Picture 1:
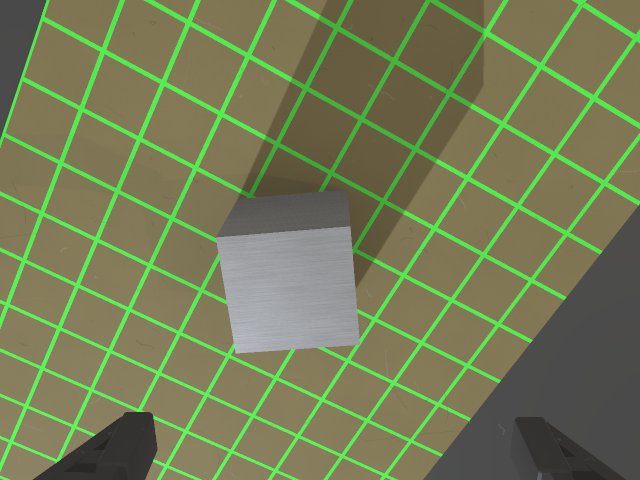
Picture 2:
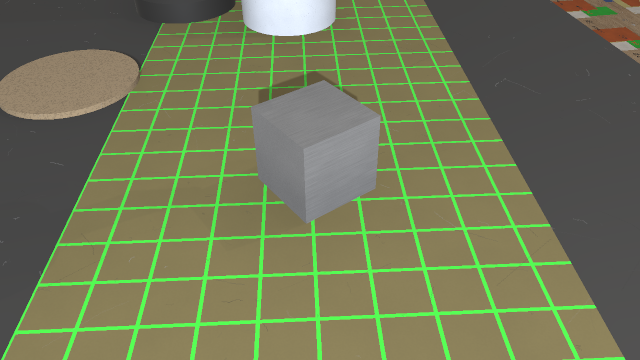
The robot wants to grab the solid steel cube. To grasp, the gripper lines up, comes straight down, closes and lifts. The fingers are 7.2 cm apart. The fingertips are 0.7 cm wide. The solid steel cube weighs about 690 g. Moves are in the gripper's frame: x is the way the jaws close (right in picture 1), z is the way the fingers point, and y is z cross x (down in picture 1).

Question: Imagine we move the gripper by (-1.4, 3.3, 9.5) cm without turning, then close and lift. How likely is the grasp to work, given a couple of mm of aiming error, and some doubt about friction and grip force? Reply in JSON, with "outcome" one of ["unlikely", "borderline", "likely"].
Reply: {"outcome": "borderline"}
